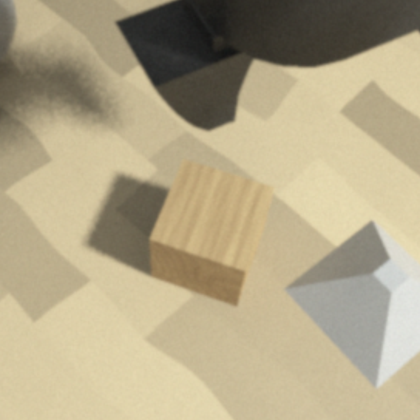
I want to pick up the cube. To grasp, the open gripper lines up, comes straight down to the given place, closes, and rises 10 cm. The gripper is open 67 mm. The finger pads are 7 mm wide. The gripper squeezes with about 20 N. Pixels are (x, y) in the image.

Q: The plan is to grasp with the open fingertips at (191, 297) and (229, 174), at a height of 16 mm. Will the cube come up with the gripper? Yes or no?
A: Yes
